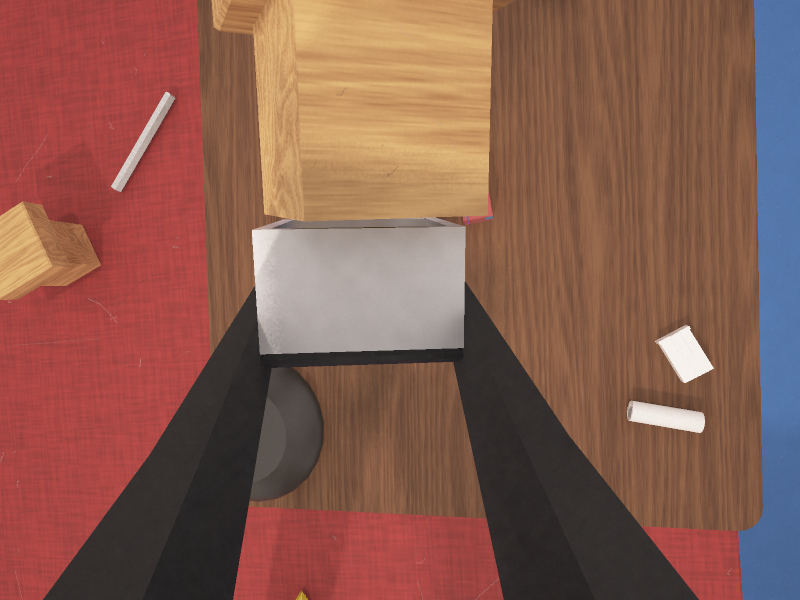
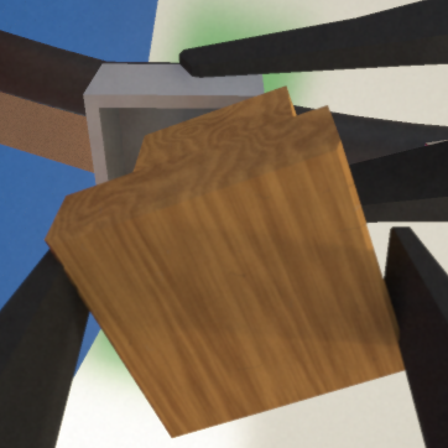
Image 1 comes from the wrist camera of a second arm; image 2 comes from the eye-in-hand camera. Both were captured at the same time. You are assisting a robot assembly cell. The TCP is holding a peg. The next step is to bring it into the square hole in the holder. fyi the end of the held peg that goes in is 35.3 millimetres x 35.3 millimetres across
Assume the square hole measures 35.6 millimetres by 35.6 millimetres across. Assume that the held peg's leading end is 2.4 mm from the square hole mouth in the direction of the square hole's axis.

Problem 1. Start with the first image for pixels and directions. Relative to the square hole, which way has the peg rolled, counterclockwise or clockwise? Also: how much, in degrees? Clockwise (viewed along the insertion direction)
20° counterclockwise
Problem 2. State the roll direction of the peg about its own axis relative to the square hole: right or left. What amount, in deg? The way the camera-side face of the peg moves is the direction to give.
20° right
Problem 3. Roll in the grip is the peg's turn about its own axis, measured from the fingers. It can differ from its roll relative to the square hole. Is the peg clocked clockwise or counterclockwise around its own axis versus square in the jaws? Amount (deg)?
20° counterclockwise
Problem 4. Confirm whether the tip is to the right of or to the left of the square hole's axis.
right
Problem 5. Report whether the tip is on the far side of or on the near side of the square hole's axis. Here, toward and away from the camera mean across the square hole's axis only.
near side
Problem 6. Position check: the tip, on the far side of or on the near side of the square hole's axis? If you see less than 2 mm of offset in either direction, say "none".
near side
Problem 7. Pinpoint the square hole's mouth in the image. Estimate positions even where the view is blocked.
[360, 222]
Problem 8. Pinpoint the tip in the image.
[367, 214]
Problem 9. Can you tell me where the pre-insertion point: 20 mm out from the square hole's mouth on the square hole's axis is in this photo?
[357, 134]
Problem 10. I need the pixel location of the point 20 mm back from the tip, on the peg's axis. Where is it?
[364, 113]
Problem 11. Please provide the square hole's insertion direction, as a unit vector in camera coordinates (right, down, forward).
[0.01, 0.98, 0.20]
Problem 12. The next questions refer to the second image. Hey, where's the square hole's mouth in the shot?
[180, 177]
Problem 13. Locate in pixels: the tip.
[241, 175]
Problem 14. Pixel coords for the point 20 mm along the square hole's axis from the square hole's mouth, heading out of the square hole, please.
[173, 215]
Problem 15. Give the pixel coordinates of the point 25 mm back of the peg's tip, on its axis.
[242, 225]
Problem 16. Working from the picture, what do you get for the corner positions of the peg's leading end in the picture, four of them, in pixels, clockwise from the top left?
[144, 135], [286, 85], [329, 212], [202, 254]
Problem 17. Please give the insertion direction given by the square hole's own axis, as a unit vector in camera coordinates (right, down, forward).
[-0.07, -0.53, 0.84]
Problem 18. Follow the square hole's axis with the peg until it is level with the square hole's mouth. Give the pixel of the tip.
[241, 171]
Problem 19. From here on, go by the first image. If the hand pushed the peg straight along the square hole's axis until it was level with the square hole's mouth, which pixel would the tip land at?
[367, 226]
